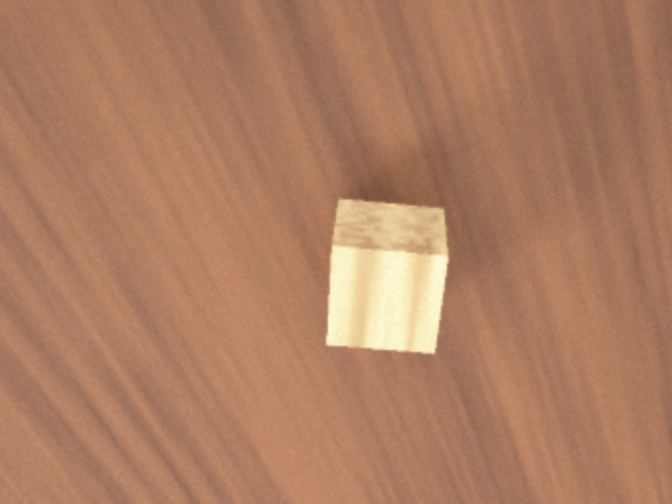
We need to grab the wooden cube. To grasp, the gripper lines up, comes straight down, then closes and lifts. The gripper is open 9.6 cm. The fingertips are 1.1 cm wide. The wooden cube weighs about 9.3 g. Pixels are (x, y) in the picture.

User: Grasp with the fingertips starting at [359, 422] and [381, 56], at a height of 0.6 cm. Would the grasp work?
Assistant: Yes
